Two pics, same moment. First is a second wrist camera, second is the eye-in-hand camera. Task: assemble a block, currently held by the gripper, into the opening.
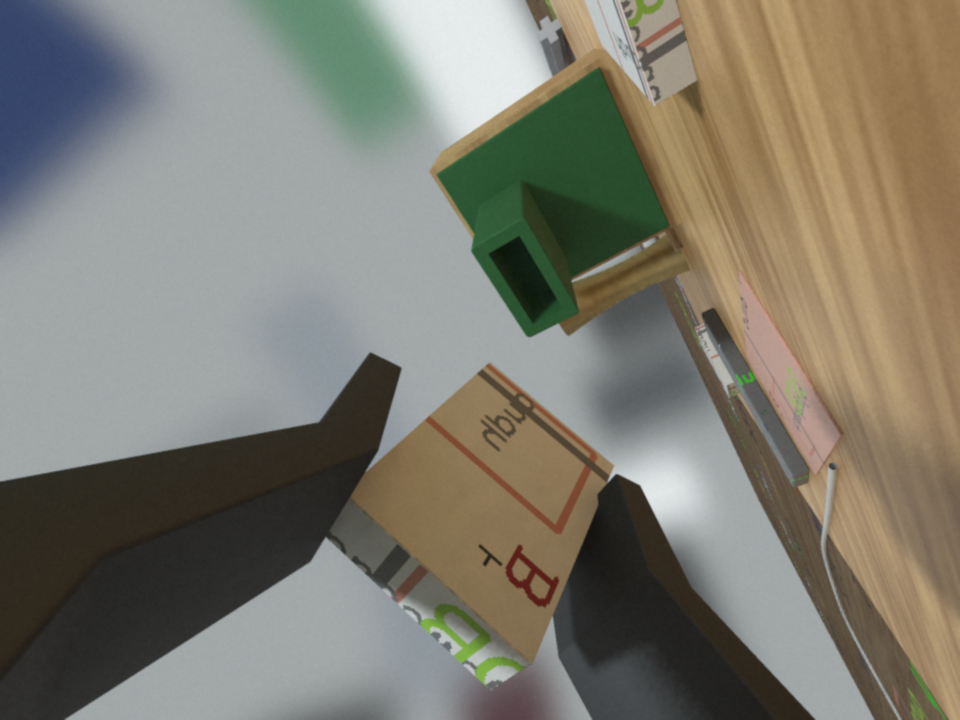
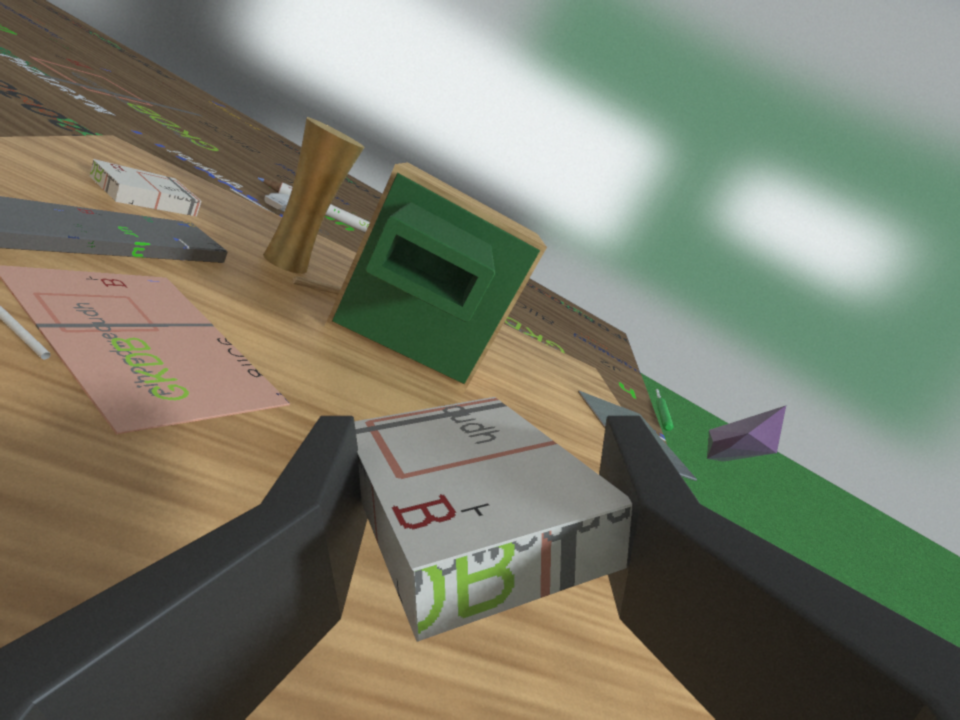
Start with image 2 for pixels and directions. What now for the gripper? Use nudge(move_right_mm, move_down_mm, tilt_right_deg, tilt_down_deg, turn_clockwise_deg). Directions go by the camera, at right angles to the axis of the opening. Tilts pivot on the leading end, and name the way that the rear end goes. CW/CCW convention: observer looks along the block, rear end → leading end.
nudge(-6.8, -9.7, -23, 5, 28)
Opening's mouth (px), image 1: (526, 282)
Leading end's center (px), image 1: (537, 428)
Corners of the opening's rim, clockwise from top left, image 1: (488, 253), (519, 235), (562, 308), (532, 324)
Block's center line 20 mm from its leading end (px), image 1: (491, 491)
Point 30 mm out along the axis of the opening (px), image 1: (529, 322)
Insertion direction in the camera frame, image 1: [0.05, -0.53, 0.85]
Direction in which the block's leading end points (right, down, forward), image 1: [0.44, -0.37, 0.82]
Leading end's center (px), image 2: (424, 432)
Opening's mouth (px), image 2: (430, 271)
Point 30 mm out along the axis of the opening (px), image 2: (421, 293)
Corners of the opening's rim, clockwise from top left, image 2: (396, 233), (478, 276), (462, 307), (381, 266)
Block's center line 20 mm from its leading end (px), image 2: (465, 482)
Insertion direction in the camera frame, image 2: [0.00, -0.37, 0.93]
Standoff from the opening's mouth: 9.4 cm
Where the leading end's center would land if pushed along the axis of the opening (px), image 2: (450, 298)
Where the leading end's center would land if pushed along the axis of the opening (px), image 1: (525, 249)

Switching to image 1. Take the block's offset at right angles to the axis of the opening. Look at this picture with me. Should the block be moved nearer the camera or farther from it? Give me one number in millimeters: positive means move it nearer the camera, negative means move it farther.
-12 mm

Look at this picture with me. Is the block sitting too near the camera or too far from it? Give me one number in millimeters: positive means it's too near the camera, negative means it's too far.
+12 mm
